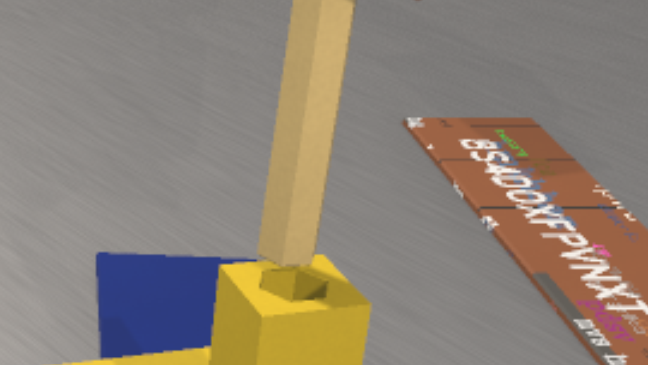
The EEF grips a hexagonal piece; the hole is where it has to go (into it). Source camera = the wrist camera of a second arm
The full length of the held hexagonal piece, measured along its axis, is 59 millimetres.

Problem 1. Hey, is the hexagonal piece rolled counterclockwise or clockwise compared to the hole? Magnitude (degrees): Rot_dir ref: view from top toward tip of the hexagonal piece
clockwise, 4°
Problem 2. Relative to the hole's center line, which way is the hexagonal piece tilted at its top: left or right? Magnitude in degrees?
right, 1°
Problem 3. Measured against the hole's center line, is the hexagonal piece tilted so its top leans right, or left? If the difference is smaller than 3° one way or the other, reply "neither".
neither
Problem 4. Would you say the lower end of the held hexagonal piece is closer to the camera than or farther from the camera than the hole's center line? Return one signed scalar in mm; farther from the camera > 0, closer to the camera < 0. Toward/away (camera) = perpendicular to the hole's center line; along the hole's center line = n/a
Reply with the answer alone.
2.8
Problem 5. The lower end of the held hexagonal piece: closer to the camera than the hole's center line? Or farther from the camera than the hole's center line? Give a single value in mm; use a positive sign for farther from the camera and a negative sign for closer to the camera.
2.8
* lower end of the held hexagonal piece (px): [286, 254]
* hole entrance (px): [293, 284]
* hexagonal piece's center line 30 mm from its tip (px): [321, 26]
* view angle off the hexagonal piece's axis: 62°
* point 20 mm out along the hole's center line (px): [313, 134]
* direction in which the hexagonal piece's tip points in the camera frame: [-0.05, 0.90, 0.44]
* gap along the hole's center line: 2.5 mm
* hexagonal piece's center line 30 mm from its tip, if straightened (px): [315, 23]
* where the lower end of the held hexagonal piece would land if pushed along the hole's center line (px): [284, 271]
